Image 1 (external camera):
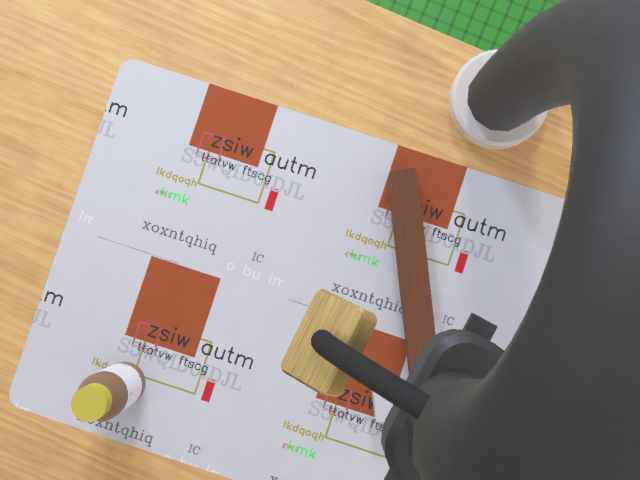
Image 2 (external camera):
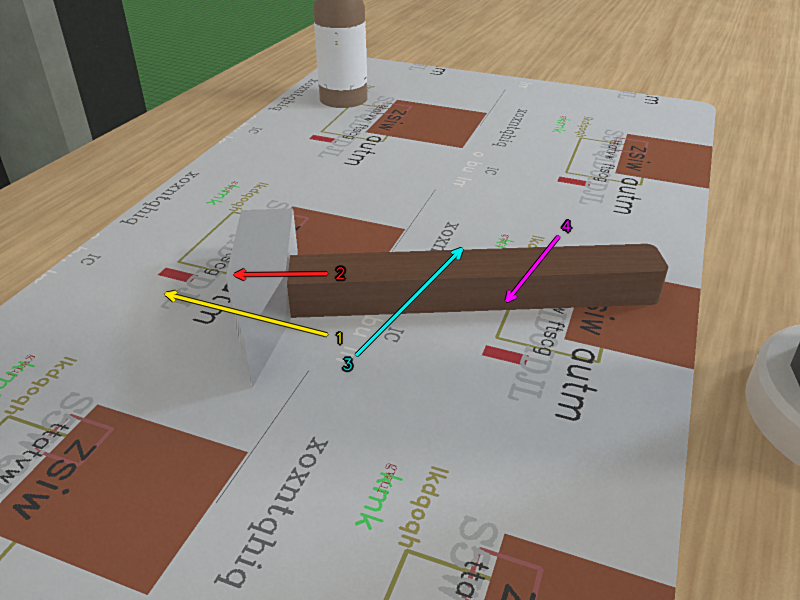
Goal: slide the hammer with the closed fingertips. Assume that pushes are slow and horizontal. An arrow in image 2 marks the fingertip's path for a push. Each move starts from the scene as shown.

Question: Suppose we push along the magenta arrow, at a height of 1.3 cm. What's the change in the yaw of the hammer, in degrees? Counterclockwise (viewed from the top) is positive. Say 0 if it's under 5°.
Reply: -19

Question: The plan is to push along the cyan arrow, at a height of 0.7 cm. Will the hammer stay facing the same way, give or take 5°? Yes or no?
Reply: No
